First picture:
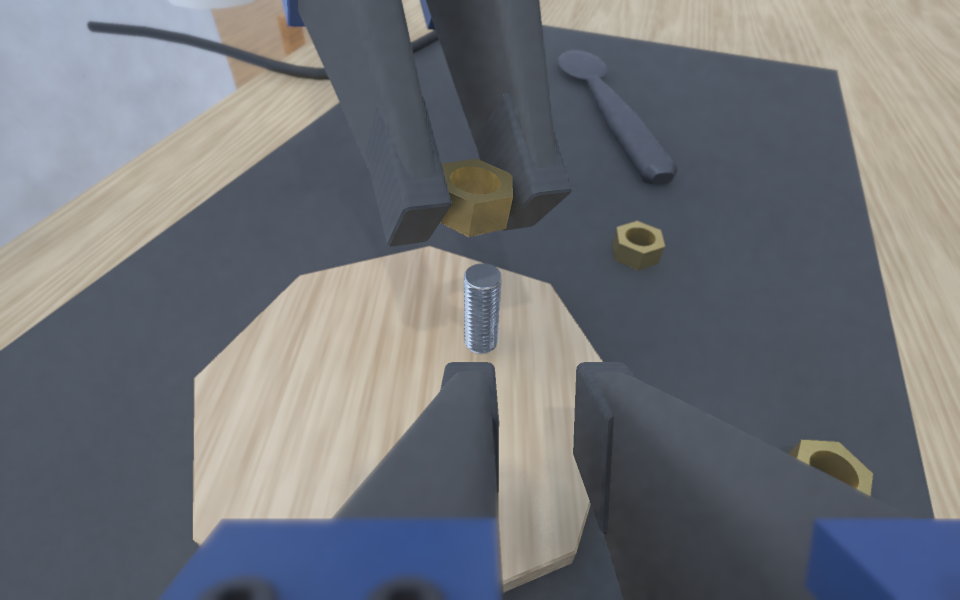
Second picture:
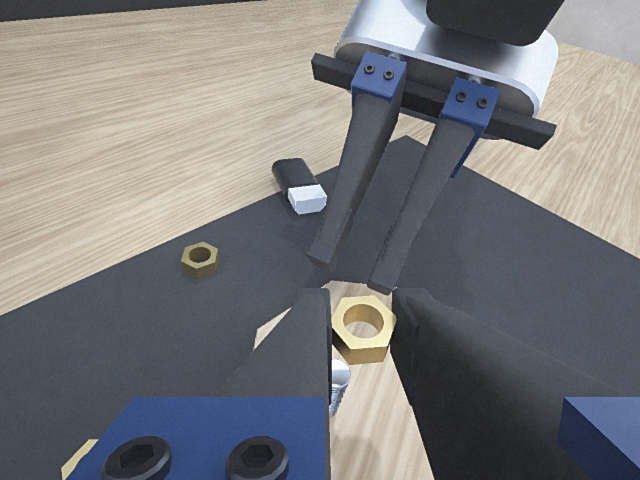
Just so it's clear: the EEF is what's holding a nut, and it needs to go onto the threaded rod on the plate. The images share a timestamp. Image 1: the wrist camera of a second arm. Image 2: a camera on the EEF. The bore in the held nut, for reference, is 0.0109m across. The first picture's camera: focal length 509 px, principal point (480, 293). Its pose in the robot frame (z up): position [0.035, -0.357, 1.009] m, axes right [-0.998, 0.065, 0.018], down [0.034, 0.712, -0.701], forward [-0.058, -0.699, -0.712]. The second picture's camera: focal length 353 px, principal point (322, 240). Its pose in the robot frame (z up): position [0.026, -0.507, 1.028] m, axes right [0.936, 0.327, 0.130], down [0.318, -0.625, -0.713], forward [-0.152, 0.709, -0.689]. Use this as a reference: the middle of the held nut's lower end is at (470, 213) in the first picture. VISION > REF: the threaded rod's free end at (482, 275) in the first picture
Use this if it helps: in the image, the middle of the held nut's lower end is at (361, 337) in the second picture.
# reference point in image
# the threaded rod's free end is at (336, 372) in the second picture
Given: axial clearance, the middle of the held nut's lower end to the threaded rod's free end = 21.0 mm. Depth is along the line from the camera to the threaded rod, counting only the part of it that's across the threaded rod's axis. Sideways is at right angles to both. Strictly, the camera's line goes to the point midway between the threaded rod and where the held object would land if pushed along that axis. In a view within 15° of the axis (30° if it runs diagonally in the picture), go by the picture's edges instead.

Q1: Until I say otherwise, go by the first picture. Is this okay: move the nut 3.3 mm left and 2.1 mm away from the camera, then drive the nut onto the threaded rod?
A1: Not yet. That move goes the wrong way. Swing the nut's tail end 7° left and 2° towards the camera, pivoting on its bottom. Shift the nut 3.3 mm right and 2.1 mm away from the camera. Then slide it straight on.
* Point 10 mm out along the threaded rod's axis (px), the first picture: (483, 245)
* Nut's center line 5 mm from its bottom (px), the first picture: (473, 193)
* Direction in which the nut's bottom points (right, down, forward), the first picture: [-0.14, 0.72, 0.68]
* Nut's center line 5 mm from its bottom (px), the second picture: (362, 327)
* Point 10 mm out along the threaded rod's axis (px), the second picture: (341, 357)
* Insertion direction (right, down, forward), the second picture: [-0.13, 0.71, 0.69]
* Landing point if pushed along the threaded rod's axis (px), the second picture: (347, 371)
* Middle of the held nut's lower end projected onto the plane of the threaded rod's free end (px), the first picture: (470, 280)
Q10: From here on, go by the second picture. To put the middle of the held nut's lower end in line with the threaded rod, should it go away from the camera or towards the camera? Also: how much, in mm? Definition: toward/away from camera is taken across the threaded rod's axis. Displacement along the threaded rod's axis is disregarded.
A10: Towards, 2.0 mm
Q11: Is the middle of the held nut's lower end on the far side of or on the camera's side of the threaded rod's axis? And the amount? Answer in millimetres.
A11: Far side, 2.0 mm
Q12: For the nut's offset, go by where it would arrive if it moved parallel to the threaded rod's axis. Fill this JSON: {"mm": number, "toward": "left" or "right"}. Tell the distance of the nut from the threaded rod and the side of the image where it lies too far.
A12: {"mm": 3.3, "toward": "right"}
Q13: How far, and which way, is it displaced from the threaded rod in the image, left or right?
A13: 3.3 mm right
